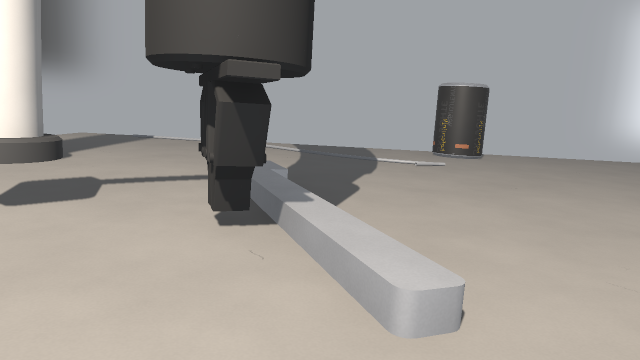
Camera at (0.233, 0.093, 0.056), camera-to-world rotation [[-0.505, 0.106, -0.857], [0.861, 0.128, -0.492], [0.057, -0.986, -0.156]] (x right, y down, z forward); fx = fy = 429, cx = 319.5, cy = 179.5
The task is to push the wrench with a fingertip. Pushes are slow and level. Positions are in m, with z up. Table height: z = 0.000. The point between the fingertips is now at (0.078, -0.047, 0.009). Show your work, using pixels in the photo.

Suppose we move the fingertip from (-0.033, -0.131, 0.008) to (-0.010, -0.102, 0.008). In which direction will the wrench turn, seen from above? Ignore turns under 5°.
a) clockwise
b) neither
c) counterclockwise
Center of mass: (281, 197)
Path: (244, 168) to (254, 175)
The line of the push goes through the center of mass.
That leaves almost no lever to turn it.
Answer: b
